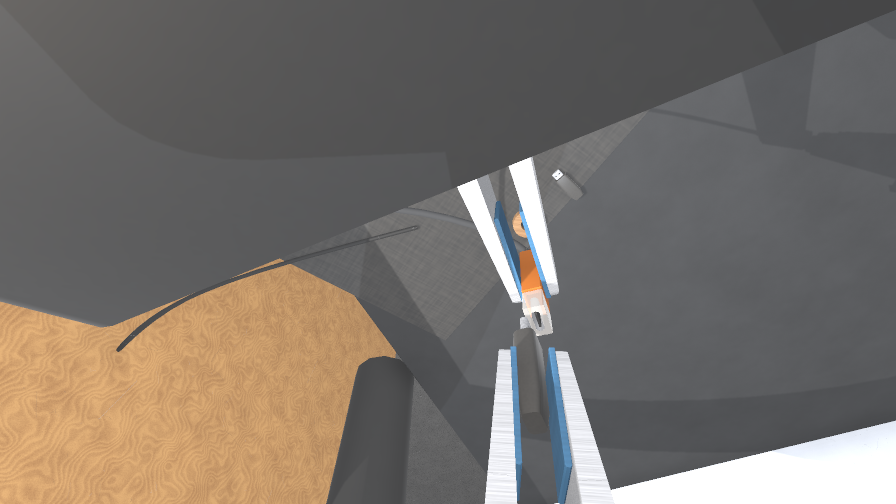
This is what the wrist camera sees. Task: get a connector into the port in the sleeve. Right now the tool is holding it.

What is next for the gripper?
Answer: Move the connector 3.8 mm right and 0.6 mm to the near side. Then guide it straight in.

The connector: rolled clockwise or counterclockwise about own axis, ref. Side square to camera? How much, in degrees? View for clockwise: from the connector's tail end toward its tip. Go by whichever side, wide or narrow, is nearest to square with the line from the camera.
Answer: 14 degrees counterclockwise

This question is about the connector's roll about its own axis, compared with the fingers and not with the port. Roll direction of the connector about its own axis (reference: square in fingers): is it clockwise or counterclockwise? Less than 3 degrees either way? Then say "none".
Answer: counterclockwise

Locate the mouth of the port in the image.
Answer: [538, 321]

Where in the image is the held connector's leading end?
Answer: [526, 325]

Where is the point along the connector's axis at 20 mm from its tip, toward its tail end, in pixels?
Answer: [530, 374]

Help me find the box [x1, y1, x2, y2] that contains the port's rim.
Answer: [531, 311, 544, 330]

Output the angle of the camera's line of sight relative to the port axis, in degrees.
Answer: 43

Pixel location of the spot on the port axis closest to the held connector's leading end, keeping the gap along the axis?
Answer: [538, 323]

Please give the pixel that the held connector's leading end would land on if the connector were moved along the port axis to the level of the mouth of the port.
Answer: [526, 323]

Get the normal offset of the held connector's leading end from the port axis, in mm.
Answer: 3.8
